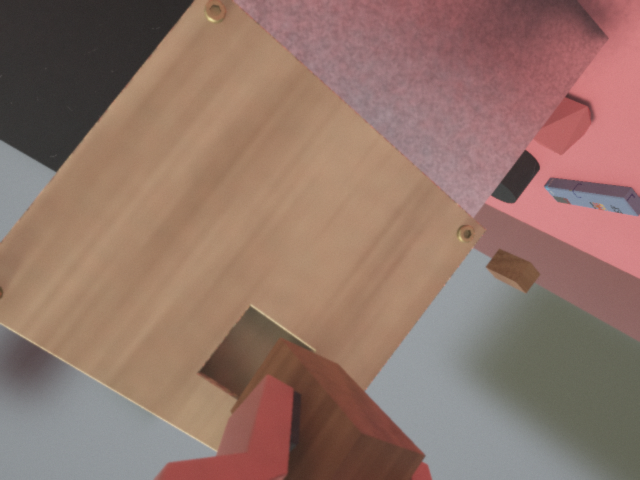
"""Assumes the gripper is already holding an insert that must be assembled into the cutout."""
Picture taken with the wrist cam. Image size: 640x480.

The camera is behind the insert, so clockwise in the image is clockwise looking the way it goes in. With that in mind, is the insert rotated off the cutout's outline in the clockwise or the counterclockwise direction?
It's rotated off in the counterclockwise direction.
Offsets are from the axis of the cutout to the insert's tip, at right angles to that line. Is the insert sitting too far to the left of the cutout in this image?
No
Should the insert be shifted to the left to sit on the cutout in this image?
Yes
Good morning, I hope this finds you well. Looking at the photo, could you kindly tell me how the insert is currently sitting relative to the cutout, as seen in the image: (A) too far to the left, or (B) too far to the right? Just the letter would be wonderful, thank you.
B
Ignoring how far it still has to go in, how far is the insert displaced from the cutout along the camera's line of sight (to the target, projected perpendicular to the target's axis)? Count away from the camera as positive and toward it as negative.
+6.7 mm
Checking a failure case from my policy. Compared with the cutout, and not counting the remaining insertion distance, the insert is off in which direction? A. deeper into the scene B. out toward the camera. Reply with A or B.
A
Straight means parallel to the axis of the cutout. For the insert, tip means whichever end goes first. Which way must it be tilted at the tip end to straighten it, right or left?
right
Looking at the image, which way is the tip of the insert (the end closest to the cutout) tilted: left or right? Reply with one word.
left
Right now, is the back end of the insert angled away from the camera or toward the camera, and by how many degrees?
Away from the camera, 17 degrees
